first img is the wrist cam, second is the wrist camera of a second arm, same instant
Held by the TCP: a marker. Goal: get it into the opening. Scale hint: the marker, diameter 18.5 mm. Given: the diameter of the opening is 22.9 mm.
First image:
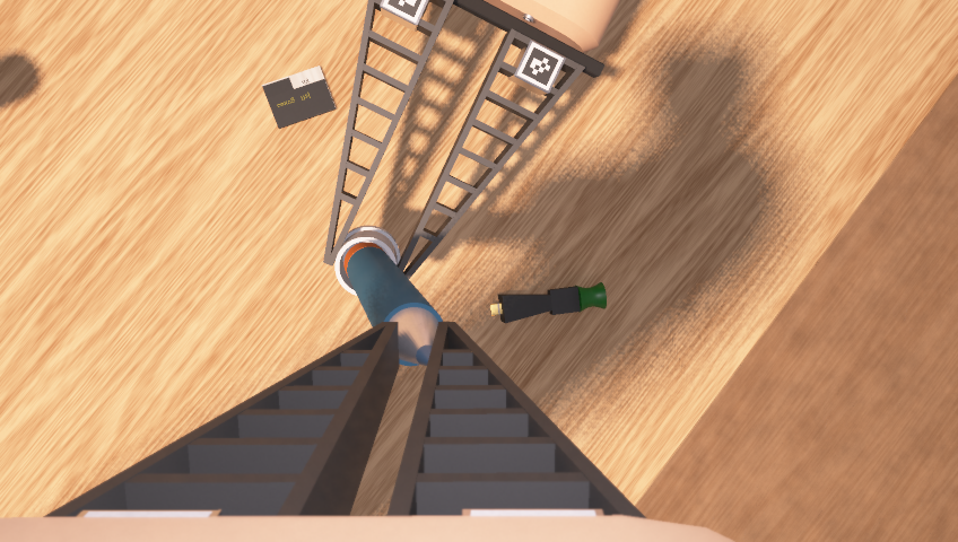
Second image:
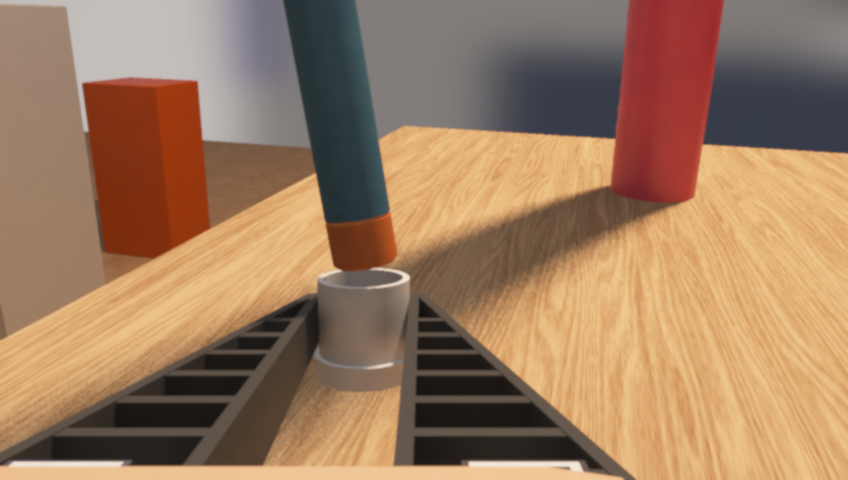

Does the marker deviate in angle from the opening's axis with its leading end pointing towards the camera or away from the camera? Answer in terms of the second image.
away
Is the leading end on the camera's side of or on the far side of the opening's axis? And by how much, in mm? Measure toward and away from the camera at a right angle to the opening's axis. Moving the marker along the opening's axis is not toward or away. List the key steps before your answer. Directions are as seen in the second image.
Leading end at (366, 262), opening at (363, 277)
Gap along the axis ≈ 5.0 mm
Pushed straight in, it lands at (366, 279)
Its miss has a component of 2.0 px towards the camera
Scale that way ≈ 0.78 px/mm
Offset = 2.0 / 0.78 = 2.6 mm
=> camera's side, 2.6 mm
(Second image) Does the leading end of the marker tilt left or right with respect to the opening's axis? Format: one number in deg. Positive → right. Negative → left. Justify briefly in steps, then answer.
Leading end at (366, 262)
50 mm back along its center line: (334, 84)
If it were straight, that would be at (363, 82)
The difference has a component of 28.8 px left
At about 3.73 px/mm, that's 28.8 / 3.73 = 7.7 mm
Its tail end leans asin(7.7 / 50) = 9° that way, so its leading end points right
=> +9
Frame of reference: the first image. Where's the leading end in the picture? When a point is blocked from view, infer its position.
(365, 263)
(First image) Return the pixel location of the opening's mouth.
(365, 267)
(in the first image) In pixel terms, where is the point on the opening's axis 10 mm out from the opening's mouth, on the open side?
(364, 271)
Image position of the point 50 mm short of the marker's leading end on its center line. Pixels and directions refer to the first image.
(382, 287)
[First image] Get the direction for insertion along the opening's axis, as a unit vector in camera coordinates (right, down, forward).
[-0.10, -0.18, 0.98]
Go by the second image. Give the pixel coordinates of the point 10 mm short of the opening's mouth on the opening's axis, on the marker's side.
(363, 243)
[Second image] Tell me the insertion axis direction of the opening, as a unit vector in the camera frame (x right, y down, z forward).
[0.00, 0.99, 0.17]
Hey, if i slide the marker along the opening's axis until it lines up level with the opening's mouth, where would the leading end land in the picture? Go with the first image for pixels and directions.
(366, 261)
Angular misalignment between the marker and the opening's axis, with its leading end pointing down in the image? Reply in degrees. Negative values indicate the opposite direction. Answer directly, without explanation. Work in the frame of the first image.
-1
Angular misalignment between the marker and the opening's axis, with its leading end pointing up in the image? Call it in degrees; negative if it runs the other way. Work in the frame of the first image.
+1
